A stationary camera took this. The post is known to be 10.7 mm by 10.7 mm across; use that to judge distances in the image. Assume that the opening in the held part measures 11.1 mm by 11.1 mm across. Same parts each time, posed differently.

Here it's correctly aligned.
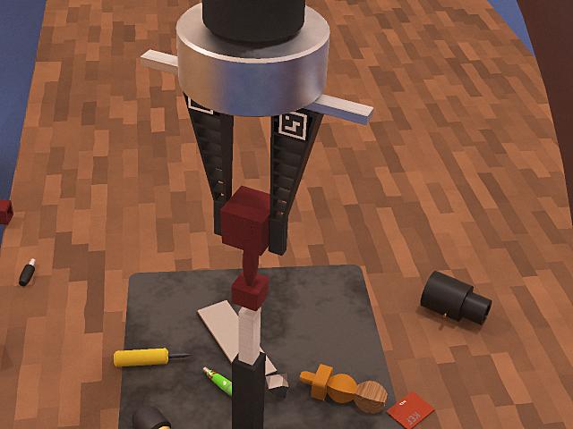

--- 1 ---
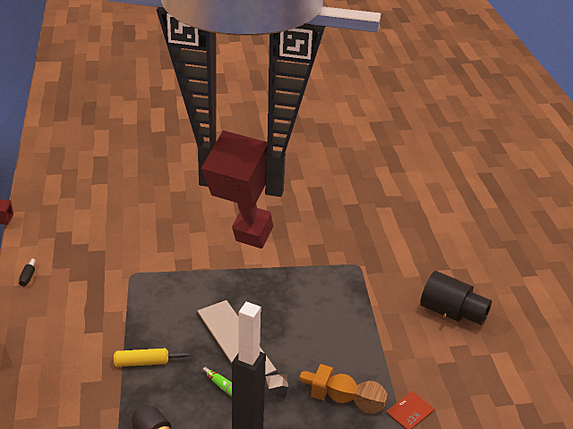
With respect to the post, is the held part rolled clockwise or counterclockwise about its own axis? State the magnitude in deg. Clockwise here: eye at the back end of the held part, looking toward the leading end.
1 deg counterclockwise
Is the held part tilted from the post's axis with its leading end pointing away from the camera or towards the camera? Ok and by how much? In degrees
18 deg away
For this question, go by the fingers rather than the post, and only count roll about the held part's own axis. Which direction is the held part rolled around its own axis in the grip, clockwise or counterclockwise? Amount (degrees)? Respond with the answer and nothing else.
12 deg clockwise
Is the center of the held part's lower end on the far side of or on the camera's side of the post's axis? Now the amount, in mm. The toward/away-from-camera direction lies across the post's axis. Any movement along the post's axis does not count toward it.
4.3 mm to the far side
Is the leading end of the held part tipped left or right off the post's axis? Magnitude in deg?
8 deg right
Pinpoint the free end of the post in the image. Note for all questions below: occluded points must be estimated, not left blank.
[249, 309]

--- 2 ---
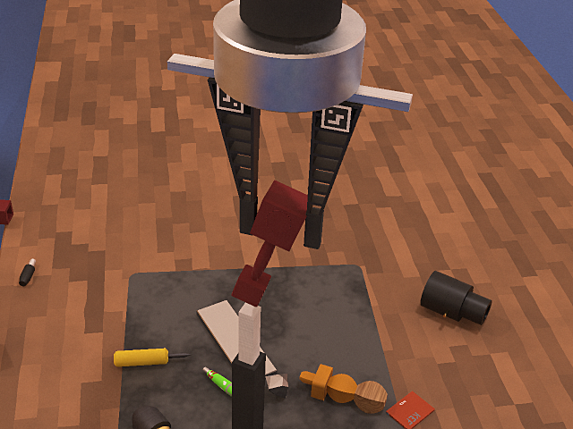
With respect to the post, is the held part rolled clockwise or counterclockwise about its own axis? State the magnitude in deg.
9 deg counterclockwise
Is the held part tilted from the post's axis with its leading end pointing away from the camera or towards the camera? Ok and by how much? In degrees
4 deg towards
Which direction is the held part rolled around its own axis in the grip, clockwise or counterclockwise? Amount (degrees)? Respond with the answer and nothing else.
1 deg counterclockwise
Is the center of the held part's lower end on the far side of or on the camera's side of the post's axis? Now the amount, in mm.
0.3 mm to the far side
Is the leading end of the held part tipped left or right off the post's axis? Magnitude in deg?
18 deg left
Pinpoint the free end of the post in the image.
[249, 309]

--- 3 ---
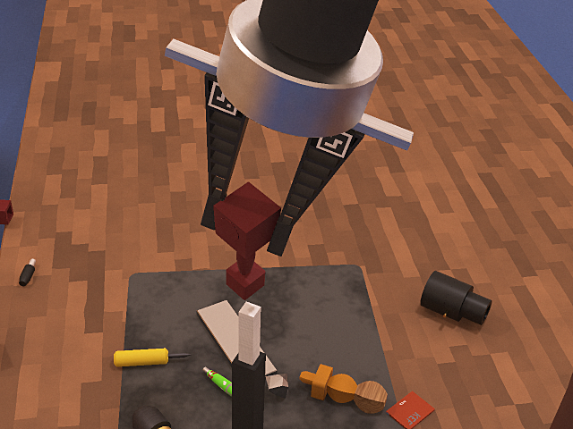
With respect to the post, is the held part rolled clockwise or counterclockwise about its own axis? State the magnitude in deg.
20 deg clockwise
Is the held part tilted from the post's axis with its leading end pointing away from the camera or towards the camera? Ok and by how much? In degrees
12 deg away
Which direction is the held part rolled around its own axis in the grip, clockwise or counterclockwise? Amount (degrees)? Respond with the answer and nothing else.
27 deg clockwise
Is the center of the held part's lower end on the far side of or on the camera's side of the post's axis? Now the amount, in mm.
3.7 mm to the far side
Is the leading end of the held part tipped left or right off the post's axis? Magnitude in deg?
1 deg left
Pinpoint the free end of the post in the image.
[249, 309]

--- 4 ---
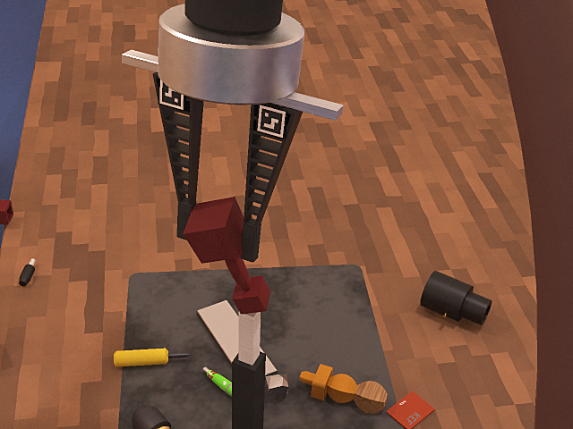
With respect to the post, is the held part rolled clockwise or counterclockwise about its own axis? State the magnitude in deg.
15 deg counterclockwise
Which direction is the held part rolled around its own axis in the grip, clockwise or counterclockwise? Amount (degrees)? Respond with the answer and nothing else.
16 deg counterclockwise
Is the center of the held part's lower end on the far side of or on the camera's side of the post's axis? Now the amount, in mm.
0.2 mm to the far side
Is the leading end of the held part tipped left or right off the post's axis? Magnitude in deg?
22 deg right
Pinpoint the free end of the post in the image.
[249, 309]

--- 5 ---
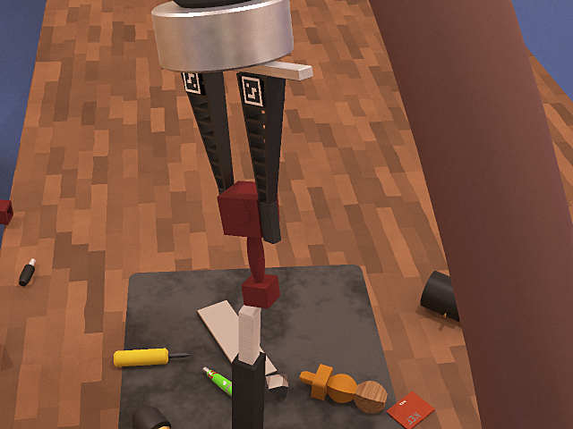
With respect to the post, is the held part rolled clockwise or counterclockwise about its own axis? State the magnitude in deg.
0 deg
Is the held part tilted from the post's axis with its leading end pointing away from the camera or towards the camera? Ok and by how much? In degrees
16 deg towards
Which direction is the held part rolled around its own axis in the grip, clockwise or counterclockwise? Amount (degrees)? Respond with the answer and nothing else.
23 deg counterclockwise
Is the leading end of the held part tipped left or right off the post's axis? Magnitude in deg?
8 deg right
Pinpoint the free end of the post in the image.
[249, 309]

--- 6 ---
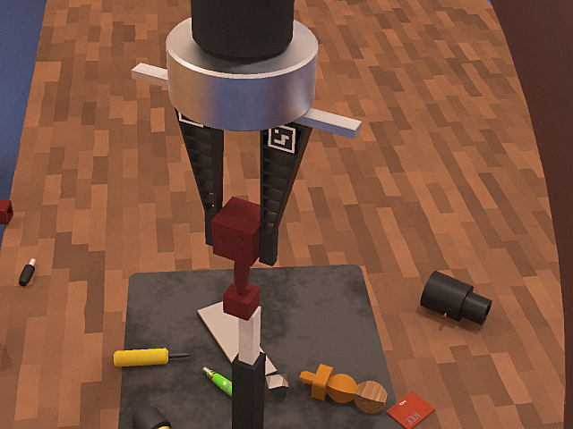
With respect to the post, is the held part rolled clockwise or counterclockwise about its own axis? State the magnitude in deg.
0 deg
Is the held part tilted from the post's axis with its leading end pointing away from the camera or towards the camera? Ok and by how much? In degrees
0 deg
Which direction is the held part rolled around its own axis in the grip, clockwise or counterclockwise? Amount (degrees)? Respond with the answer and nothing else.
0 deg
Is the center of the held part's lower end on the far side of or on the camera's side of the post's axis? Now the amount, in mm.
0.5 mm to the camera's side
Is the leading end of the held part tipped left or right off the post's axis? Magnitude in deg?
0 deg
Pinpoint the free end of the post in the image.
[249, 309]

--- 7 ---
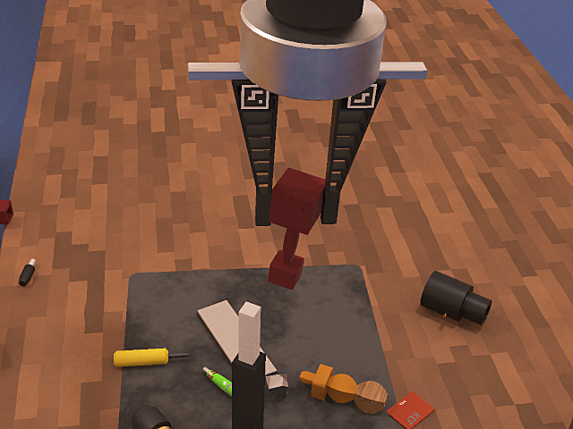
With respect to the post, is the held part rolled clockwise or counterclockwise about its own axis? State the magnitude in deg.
4 deg counterclockwise
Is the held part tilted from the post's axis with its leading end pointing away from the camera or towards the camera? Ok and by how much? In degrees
1 deg towards
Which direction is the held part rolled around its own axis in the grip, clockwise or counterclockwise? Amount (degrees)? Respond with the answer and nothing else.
28 deg clockwise
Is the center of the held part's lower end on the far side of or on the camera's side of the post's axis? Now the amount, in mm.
23.0 mm to the far side
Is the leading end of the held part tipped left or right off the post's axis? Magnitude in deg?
5 deg left
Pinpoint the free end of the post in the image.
[249, 309]
